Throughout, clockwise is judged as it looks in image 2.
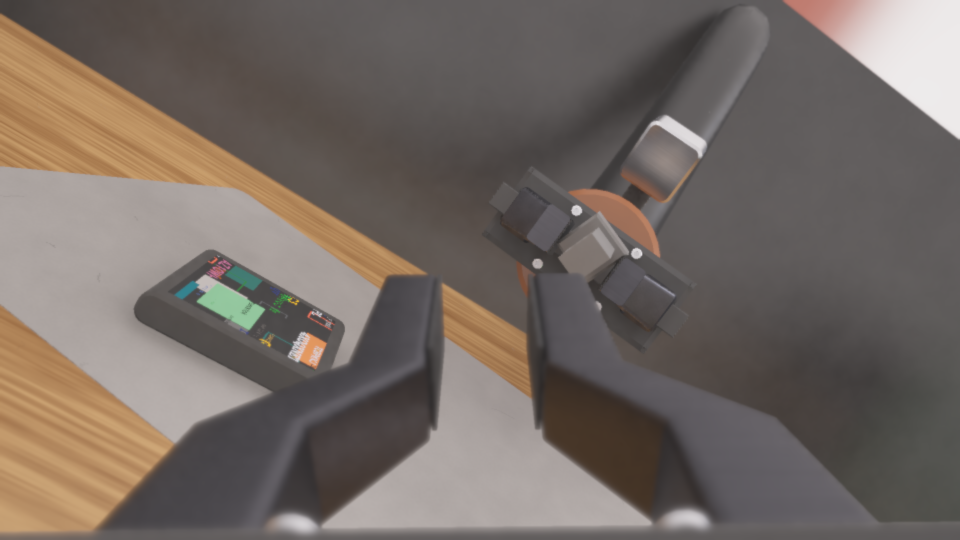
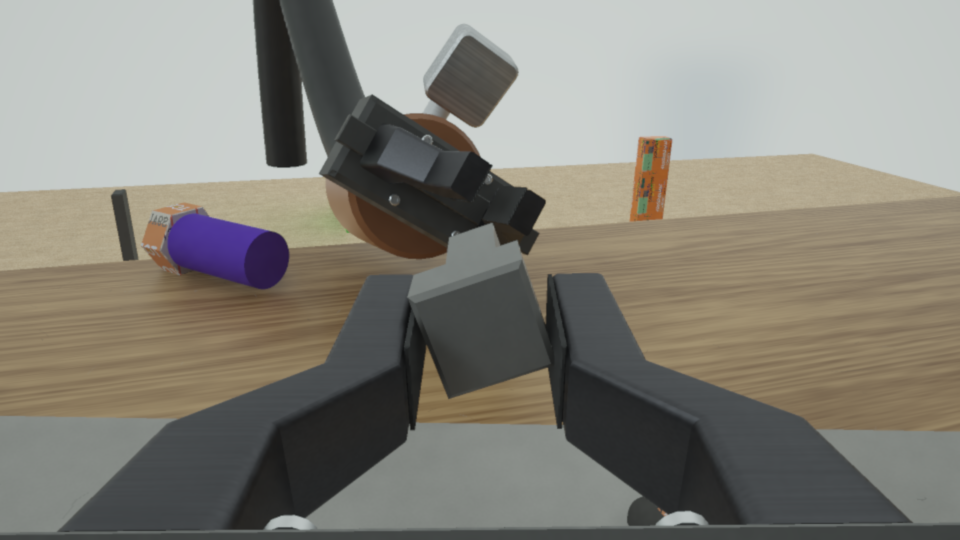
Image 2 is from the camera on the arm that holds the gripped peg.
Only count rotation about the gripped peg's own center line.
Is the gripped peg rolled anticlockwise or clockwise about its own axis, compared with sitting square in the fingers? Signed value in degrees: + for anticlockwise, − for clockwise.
18.5
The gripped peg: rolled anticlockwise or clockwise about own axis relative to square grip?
Anticlockwise
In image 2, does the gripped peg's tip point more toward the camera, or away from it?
Away
